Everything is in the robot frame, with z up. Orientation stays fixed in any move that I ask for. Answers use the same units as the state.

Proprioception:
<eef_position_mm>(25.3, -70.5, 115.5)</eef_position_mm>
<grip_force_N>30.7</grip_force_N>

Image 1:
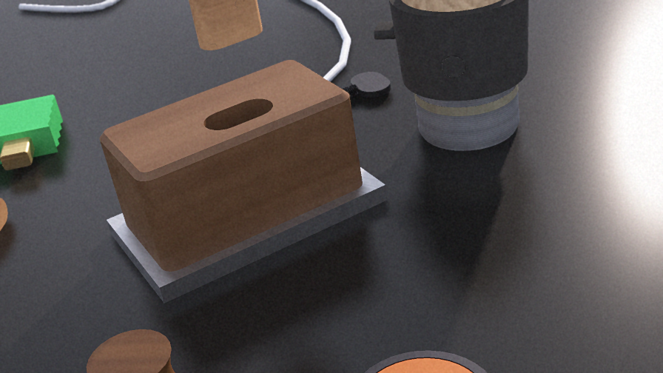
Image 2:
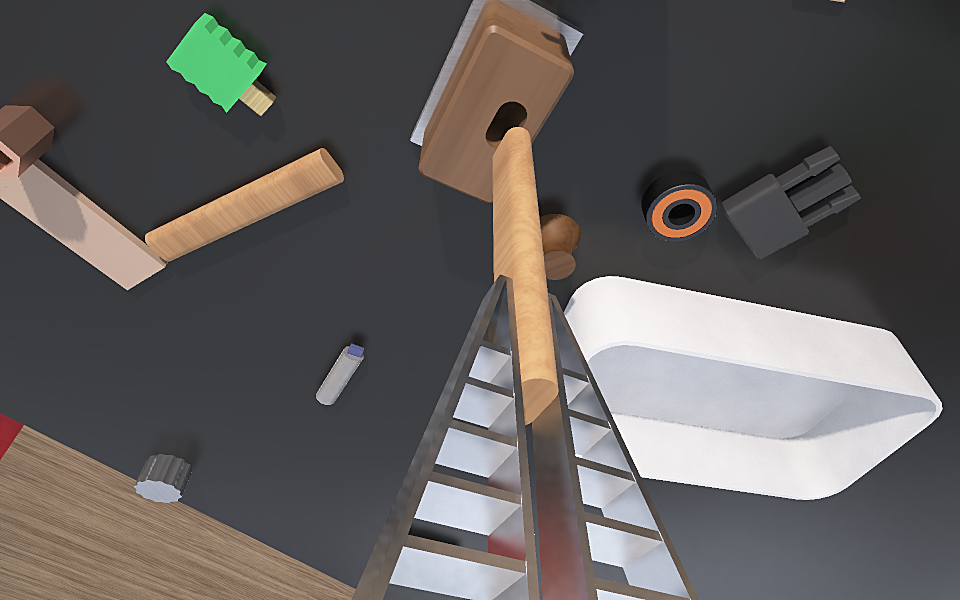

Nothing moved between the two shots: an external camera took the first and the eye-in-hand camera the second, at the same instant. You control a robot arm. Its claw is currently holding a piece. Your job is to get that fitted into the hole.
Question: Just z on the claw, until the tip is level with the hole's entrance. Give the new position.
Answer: (25.3, -70.5, 96.3)
